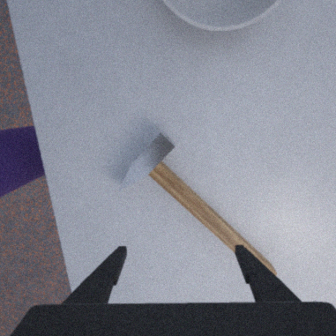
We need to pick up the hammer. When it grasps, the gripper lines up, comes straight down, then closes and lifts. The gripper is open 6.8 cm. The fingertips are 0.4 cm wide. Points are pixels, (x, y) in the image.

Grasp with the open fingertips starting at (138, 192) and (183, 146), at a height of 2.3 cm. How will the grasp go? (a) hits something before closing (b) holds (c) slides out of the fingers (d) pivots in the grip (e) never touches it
e
